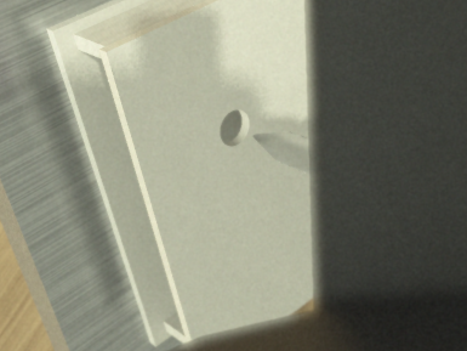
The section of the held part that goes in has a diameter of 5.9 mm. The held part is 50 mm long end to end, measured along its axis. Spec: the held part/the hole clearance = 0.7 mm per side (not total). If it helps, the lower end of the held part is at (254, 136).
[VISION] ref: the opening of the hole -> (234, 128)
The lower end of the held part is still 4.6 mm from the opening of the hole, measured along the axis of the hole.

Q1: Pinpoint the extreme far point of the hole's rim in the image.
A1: (247, 133)
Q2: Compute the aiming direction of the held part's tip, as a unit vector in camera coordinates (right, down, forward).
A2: [-0.67, -0.25, 0.70]
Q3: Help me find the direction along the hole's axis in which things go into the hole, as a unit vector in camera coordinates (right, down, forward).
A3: [-0.71, -0.30, 0.64]
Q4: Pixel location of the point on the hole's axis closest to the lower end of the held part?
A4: (250, 134)
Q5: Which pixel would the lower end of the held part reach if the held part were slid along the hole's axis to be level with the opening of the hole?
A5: (239, 129)
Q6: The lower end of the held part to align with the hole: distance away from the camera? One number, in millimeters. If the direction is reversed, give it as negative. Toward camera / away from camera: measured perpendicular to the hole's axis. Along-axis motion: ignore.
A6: -1.3
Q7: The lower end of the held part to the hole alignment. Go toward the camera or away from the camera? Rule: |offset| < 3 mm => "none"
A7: none
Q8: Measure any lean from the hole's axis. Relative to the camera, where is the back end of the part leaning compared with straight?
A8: Toward the camera
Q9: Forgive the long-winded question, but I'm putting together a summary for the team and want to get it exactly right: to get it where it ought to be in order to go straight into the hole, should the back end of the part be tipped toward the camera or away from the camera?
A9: Away
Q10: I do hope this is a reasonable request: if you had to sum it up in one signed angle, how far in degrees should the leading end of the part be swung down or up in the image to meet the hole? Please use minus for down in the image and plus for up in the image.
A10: +2°
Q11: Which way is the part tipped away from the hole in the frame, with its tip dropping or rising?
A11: dropping
